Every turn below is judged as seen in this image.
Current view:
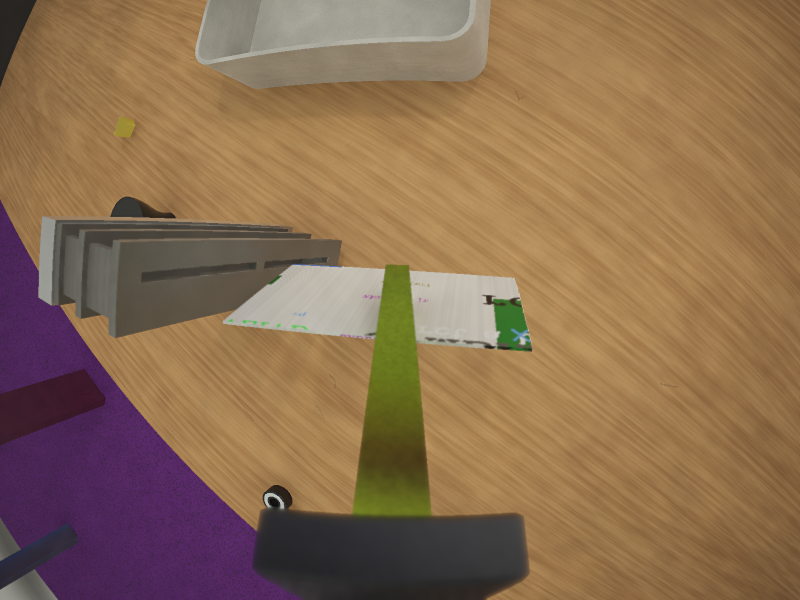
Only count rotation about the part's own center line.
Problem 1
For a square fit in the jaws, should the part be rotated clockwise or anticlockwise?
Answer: Anticlockwise
